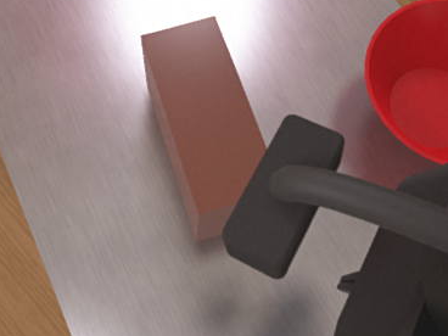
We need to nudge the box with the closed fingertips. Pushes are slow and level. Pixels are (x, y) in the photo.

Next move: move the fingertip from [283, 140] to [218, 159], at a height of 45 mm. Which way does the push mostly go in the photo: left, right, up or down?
left

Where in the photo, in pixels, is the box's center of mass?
[205, 131]

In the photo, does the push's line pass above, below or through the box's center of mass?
Below it

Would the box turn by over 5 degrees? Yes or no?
Yes
